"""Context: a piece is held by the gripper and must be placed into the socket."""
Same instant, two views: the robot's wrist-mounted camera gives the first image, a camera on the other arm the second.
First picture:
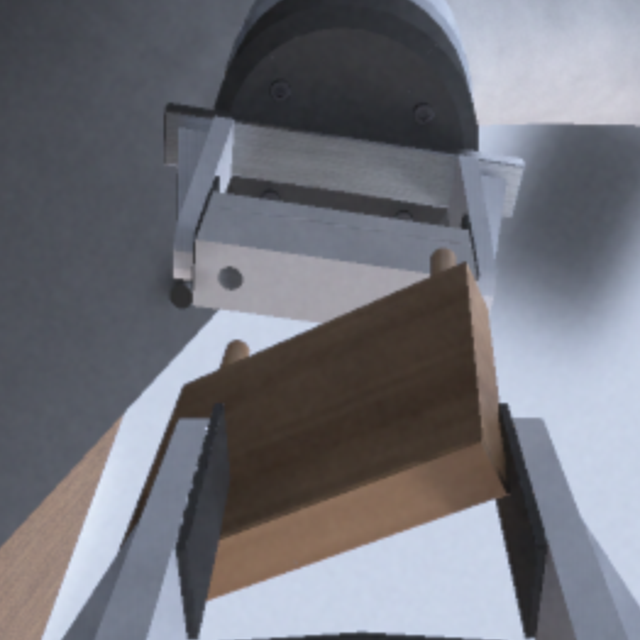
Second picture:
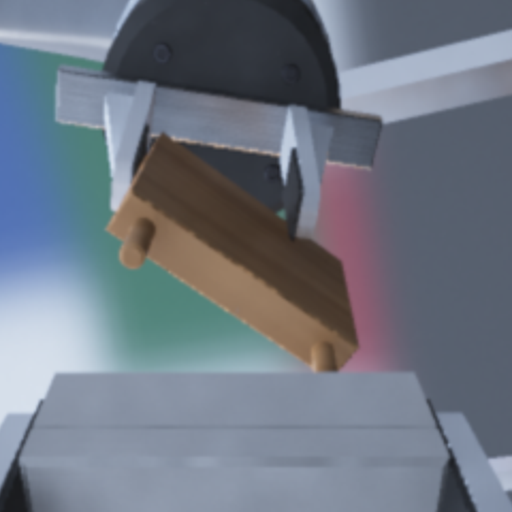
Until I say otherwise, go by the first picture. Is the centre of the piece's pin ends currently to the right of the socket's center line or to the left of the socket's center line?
Right
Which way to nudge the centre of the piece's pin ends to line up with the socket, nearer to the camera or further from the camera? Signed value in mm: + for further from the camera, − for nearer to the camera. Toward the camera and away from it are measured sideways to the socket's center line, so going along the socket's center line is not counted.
6.5
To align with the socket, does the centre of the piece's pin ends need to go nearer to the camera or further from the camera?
Further
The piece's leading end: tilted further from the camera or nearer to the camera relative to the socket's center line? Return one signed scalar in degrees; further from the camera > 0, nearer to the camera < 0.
1
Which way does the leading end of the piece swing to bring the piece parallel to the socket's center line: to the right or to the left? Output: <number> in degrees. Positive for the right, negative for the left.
-2
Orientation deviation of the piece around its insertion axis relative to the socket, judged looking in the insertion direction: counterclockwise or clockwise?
counterclockwise
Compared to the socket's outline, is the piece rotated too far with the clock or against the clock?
against
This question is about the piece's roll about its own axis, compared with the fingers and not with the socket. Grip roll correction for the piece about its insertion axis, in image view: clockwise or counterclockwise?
clockwise
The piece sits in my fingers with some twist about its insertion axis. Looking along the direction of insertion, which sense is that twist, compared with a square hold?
Counterclockwise
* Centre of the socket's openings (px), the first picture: [334, 293]
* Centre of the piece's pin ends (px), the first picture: [337, 305]
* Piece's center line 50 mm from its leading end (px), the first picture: [309, 482]
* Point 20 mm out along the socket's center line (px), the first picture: [330, 347]
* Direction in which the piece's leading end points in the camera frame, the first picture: [0.04, -0.60, 0.80]
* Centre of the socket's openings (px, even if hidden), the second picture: [234, 412]
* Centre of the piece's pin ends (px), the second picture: [233, 324]
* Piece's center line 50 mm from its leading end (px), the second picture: [242, 228]
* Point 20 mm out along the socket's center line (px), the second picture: [234, 355]
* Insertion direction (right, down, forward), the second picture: [0.00, 0.51, -0.86]
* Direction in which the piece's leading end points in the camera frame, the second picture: [-0.04, 0.53, -0.85]
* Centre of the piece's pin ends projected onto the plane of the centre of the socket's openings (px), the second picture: [233, 372]
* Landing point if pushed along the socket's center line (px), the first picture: [340, 260]
